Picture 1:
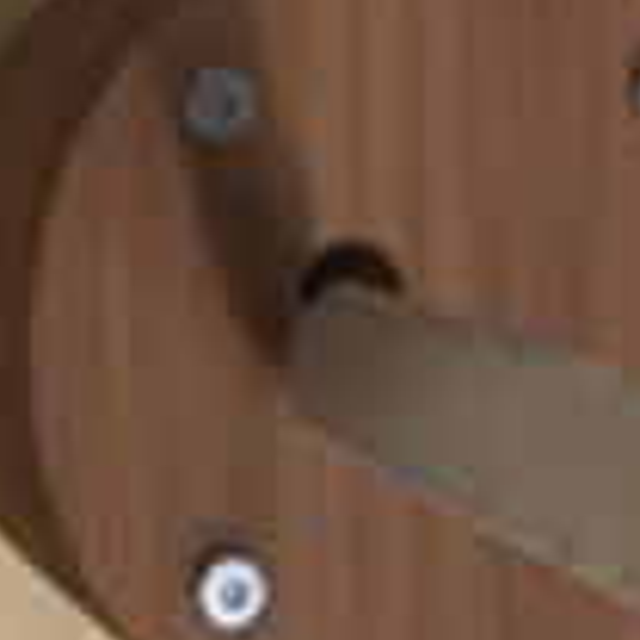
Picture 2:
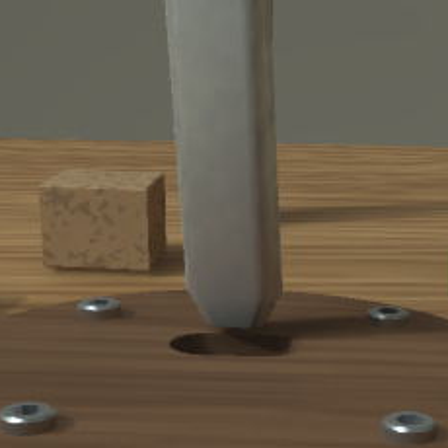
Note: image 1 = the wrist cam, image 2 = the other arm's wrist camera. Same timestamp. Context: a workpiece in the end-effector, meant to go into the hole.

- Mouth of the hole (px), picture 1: (354, 340)
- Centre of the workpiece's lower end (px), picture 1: (308, 350)
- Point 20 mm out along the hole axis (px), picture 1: (474, 375)
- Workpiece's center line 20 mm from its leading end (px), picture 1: (436, 402)
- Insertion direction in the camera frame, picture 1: [-0.31, 0.05, 0.95]
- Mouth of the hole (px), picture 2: (236, 344)
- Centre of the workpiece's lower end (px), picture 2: (236, 323)
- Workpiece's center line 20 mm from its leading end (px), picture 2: (225, 147)
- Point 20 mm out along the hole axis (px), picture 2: (236, 164)
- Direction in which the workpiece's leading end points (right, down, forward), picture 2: [0.01, 0.92, 0.40]
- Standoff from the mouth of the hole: 1 mm
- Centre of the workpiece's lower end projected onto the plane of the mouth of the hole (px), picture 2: (236, 333)
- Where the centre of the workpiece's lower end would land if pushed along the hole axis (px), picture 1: (301, 348)

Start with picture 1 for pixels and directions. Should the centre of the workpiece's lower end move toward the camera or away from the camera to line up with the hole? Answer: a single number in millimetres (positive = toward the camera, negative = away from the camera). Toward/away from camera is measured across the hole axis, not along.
-4

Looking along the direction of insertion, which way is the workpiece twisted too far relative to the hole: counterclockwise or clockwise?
clockwise

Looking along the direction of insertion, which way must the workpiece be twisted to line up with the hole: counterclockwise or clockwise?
counterclockwise

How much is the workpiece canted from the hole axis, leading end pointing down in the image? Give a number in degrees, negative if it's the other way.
-2

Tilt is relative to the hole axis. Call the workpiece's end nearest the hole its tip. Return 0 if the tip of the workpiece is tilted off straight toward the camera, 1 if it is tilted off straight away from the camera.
0

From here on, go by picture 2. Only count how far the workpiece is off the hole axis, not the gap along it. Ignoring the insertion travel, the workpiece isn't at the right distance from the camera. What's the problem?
It's too far from the camera.

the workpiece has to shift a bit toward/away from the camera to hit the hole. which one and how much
toward, 4 mm

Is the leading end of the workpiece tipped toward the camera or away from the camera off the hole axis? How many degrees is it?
2 degrees away

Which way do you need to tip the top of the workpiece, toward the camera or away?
away

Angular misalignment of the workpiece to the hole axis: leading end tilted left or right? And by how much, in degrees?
3 degrees right
